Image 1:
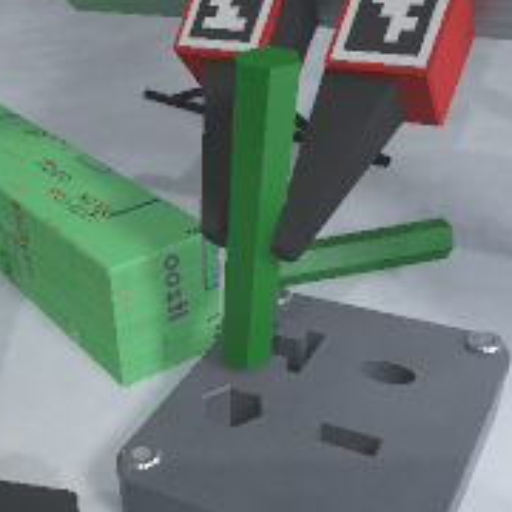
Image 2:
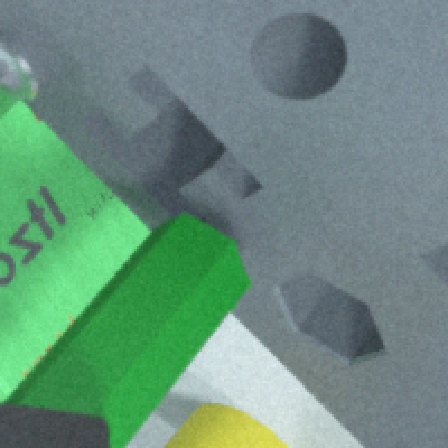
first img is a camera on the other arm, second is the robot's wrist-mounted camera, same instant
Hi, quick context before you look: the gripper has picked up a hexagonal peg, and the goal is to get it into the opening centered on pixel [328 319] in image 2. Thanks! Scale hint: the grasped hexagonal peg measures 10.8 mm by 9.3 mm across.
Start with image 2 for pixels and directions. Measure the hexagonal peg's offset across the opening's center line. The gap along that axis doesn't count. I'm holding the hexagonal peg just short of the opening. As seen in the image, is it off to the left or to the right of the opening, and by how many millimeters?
To the left, 12.9 mm

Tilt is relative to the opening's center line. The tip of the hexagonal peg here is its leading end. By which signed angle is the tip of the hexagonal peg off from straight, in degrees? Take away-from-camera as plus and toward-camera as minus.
+3°

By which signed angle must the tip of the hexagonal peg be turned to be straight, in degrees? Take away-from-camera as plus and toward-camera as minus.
-3°

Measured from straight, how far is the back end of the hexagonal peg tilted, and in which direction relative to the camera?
3°, toward the camera
